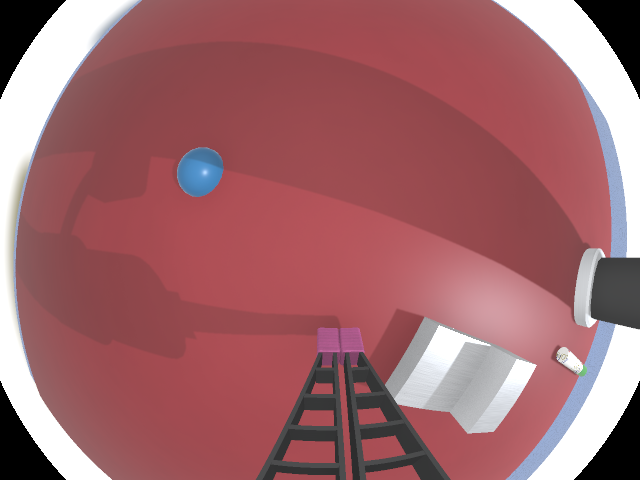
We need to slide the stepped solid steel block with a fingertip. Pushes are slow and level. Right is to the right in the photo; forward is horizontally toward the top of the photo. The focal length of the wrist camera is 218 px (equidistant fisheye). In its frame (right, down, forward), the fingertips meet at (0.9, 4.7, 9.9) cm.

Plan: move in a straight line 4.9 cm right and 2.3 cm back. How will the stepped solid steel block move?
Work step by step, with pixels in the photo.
The push goes from (338, 335) to (423, 364).
In the photo, it goes mostly right.
The center of mass is at (469, 379). Projected to the push's height, it's at (463, 374).
The push's line passes through the center of mass.
Pushing right, through the center of mass, slides it with almost no turn.
Answer: It slides along with almost no turn.

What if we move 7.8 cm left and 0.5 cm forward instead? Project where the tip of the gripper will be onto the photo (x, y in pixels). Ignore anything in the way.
(192, 316)

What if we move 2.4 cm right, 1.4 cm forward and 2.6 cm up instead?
(407, 323)

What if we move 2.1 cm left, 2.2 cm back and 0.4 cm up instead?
(295, 374)
